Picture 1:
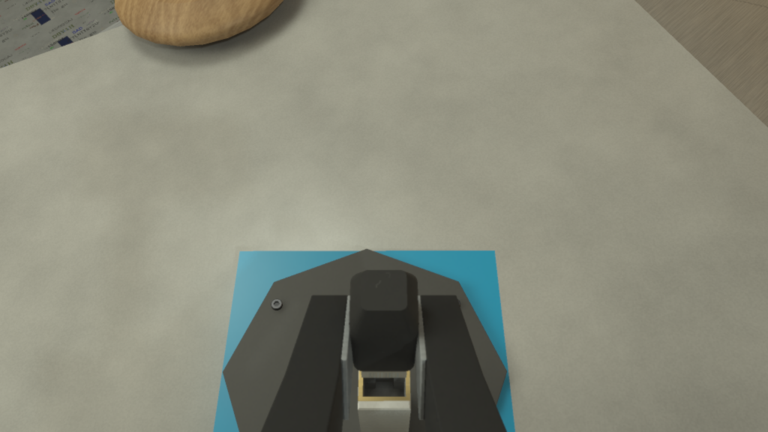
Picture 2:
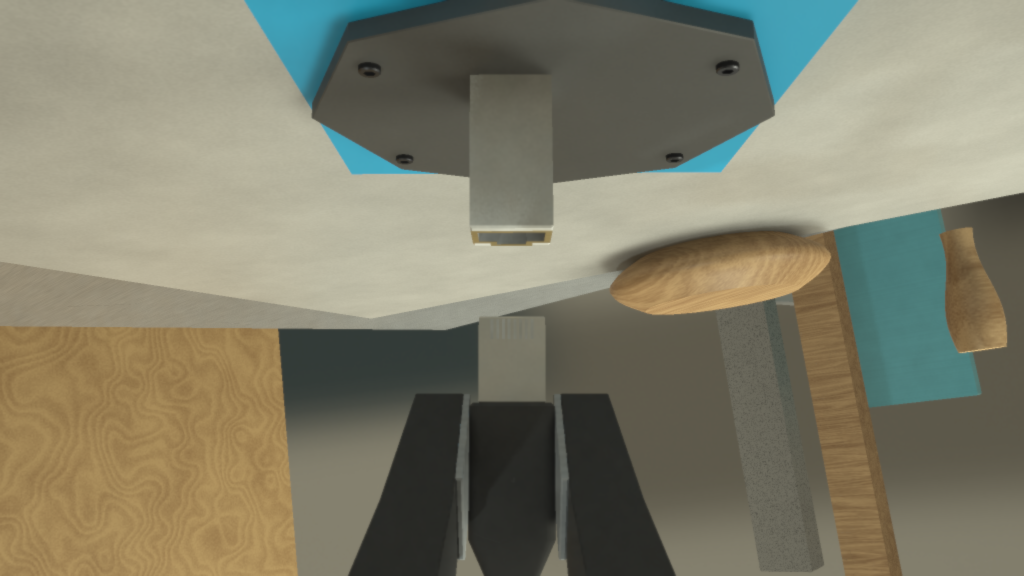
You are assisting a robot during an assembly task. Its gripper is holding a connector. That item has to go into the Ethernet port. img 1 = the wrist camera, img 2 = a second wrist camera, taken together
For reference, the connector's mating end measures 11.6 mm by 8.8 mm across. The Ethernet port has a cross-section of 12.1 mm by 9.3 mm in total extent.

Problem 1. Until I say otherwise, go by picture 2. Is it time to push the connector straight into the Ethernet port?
Yes. It's lined up and straight, so push it straight in.
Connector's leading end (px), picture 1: (384, 365)
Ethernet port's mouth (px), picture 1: (384, 384)
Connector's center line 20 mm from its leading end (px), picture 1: (384, 335)
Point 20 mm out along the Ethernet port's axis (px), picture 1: (383, 358)
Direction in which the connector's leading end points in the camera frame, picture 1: [0.00, 0.55, 0.83]
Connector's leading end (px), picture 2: (511, 318)
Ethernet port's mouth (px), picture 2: (511, 237)
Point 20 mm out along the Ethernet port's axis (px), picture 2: (512, 346)
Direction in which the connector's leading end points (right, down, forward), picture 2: [0.00, -0.99, 0.17]
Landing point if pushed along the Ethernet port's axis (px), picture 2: (511, 237)
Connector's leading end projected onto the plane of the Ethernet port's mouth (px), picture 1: (384, 384)
